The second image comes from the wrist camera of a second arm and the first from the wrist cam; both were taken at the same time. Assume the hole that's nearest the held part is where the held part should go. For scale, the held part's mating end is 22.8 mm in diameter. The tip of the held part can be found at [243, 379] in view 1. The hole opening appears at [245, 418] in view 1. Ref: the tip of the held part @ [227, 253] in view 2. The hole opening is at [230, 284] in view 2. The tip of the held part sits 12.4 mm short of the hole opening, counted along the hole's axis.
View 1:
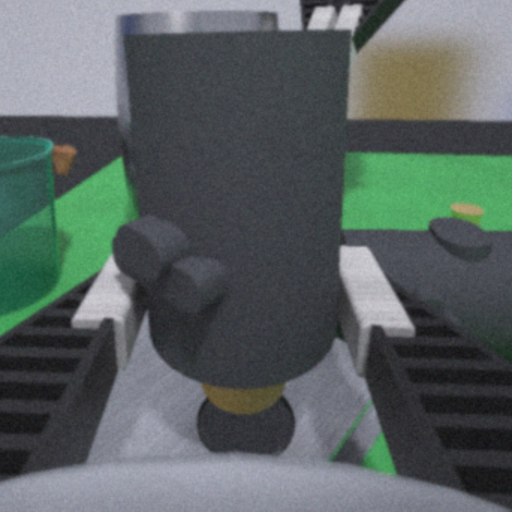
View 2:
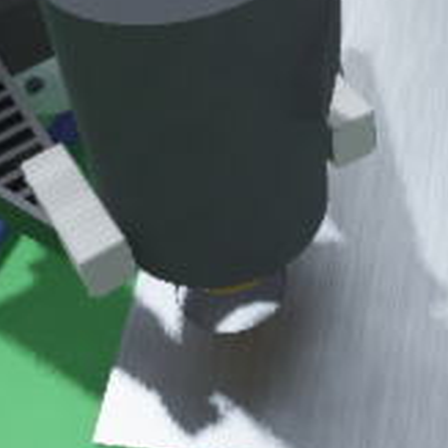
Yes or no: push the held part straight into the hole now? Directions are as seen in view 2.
Yes. It's lined up and straight, so push it straight in.
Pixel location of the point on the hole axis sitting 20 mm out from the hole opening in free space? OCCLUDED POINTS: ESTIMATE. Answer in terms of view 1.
[244, 356]
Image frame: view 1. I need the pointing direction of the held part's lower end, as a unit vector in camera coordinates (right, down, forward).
[0.02, 0.96, 0.27]
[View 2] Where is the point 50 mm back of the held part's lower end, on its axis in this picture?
[199, 97]
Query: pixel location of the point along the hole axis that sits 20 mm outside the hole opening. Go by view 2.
[220, 232]
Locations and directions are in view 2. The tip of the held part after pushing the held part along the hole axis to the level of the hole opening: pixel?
[233, 285]
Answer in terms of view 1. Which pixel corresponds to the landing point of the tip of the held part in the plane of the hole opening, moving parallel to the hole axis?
[243, 416]
